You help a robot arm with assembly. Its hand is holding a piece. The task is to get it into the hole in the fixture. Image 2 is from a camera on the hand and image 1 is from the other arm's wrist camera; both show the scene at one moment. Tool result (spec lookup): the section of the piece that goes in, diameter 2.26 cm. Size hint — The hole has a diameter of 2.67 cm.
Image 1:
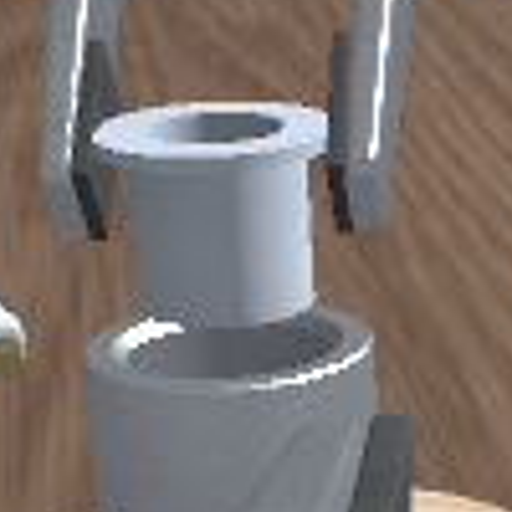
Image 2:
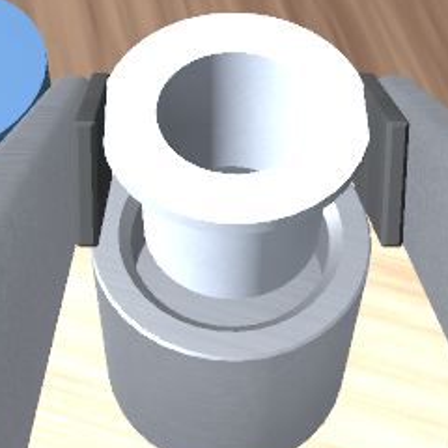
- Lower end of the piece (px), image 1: (226,301)
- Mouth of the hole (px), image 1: (227,341)
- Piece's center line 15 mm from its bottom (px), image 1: (218,187)
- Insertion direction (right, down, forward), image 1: [0.03, 0.92, 0.39]
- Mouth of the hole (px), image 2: (230,231)
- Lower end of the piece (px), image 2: (231,221)
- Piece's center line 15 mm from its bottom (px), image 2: (233,151)
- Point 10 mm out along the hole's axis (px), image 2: (232,187)
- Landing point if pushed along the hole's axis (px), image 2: (230,242)
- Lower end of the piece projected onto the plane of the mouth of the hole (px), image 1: (229,337)
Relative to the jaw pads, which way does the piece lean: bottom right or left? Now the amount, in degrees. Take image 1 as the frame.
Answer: 1° left
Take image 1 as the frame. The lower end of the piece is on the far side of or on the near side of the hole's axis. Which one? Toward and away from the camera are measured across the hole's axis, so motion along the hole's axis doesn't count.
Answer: Far side
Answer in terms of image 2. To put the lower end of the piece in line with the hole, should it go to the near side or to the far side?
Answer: Far side
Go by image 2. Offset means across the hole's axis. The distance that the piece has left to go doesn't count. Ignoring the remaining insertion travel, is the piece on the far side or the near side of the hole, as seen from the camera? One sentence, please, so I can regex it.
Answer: It is on the near side.
